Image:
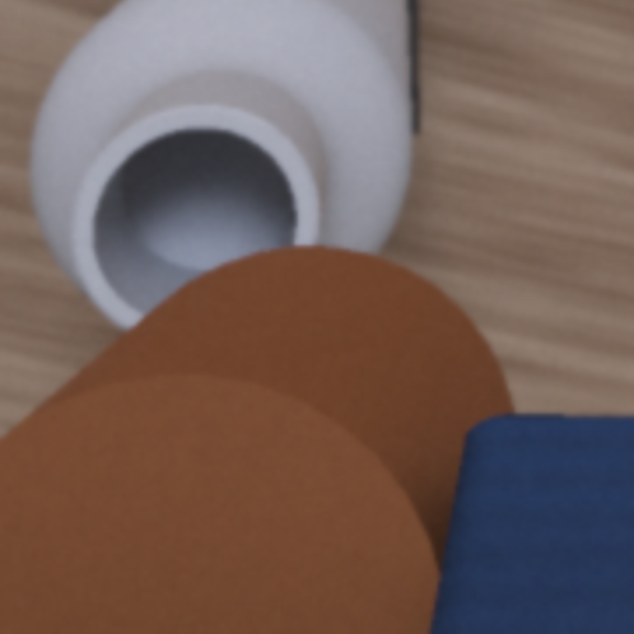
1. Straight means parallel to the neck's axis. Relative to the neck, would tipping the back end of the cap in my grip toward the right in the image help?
Yes
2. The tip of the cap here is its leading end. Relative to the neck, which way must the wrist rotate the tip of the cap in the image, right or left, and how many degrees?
Left, 9 degrees
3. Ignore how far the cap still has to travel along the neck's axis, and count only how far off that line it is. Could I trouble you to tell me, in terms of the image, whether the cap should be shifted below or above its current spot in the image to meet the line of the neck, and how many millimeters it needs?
Above, 4 mm
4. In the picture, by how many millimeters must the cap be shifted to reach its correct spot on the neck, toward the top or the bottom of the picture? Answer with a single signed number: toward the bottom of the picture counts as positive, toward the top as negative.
-4 mm
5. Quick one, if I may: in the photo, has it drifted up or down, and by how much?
Down, 4 mm
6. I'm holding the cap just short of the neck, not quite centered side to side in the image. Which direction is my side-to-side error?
Rightward.
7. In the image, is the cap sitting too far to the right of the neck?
Yes
